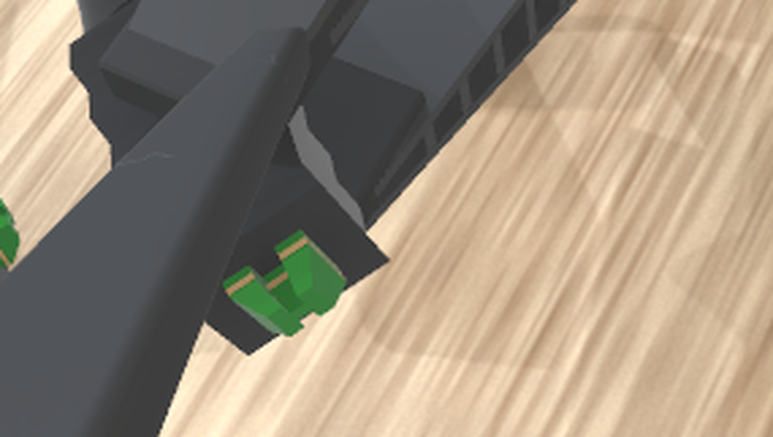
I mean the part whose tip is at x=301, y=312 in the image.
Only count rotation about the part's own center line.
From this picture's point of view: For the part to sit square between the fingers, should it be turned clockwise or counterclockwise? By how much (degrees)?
Clockwise, 13°
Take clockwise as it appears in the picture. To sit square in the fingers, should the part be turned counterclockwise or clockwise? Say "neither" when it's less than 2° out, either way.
Clockwise
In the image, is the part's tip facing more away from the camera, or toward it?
Toward
